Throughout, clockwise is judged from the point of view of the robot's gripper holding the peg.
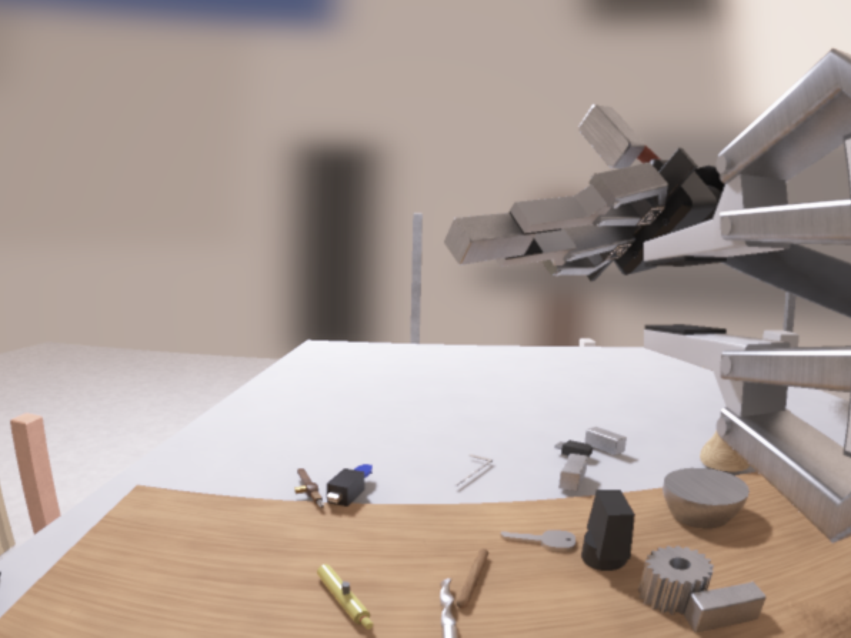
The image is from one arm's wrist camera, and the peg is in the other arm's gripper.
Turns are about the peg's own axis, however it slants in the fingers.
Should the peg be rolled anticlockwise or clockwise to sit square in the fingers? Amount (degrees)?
Anticlockwise, 6 deg
